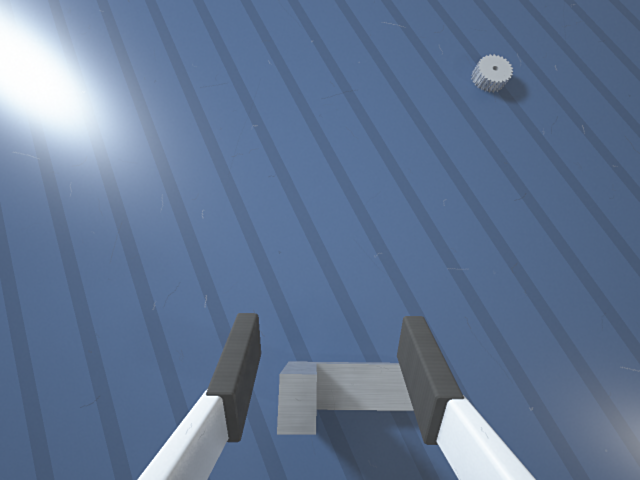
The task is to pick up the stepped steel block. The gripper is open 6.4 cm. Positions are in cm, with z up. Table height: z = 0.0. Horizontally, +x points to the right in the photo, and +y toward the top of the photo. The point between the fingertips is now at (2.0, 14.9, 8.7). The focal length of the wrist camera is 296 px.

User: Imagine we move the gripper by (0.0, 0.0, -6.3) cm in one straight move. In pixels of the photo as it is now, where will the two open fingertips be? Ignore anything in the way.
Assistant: (277, 331) and (373, 333)

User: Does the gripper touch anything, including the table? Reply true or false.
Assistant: false
